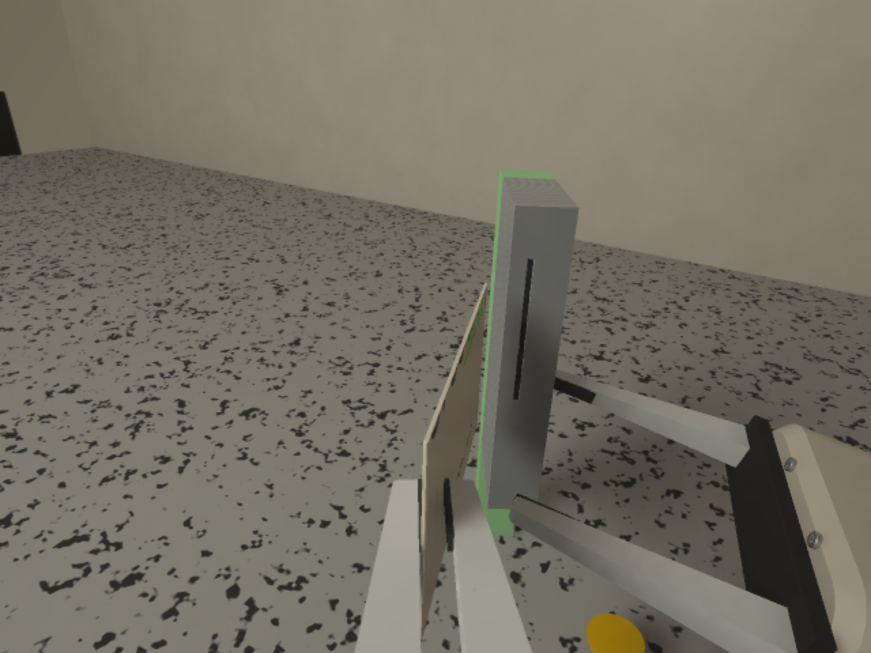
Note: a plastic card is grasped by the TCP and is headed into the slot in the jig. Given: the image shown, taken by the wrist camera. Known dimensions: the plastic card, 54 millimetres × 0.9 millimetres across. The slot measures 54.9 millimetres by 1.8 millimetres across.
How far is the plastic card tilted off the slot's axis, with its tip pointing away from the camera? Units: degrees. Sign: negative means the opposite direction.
+3
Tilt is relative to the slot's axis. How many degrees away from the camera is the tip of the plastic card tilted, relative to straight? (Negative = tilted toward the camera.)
3°
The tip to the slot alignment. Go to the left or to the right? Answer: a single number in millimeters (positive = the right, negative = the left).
+15.7
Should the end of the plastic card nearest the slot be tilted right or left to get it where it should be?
left
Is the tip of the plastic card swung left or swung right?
It's swung right.
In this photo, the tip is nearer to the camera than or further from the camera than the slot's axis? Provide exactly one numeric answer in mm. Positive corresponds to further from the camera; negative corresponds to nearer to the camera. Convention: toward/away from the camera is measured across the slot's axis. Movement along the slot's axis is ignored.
+1.0
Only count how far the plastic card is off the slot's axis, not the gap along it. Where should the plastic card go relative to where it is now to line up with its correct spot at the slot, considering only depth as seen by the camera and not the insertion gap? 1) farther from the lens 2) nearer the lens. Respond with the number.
2
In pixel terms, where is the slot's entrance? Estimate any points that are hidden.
(523, 334)
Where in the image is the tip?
(480, 357)
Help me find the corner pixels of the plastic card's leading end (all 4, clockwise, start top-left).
(484, 286), (487, 287), (477, 420), (474, 420)
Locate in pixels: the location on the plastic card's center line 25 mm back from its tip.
(469, 395)
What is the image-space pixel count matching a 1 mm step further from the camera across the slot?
2.5
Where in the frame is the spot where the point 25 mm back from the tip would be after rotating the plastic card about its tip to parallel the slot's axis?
(484, 397)
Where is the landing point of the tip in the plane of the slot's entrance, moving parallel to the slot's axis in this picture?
(479, 344)
